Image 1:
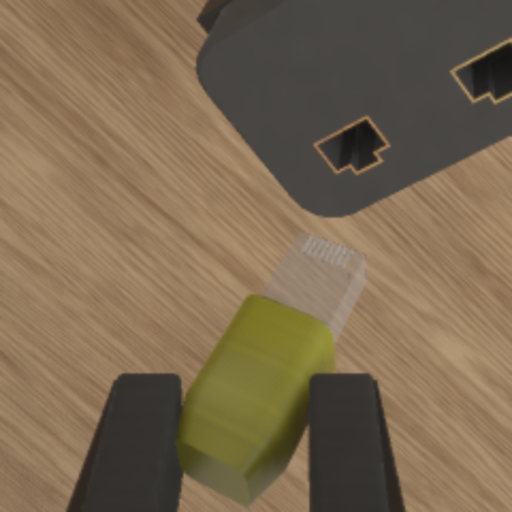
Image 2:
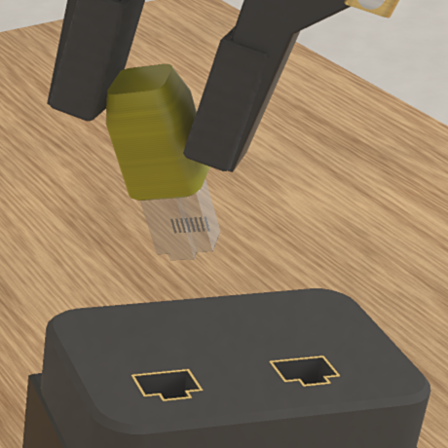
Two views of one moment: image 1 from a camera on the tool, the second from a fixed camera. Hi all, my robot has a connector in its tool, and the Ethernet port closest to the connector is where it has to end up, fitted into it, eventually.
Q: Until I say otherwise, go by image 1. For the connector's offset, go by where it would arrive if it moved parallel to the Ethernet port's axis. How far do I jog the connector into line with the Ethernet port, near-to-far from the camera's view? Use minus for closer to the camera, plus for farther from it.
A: +1 mm

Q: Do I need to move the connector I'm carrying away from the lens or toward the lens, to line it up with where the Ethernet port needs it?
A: I need to move it away from the lens.

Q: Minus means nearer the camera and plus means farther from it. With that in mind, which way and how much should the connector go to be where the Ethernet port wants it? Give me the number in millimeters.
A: +1 mm

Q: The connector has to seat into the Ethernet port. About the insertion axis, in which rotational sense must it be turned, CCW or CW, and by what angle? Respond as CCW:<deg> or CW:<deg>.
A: CCW:36.0

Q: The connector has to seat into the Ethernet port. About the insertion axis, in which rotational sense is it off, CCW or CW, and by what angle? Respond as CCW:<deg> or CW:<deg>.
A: CW:36.0

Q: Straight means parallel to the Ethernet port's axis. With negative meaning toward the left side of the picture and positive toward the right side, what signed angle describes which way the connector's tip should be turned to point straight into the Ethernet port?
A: -16.7°

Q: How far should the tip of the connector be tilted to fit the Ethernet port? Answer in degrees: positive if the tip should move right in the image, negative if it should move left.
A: -16.7°

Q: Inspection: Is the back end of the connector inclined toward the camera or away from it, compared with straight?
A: The back end is inclined 14.4° away from the camera.
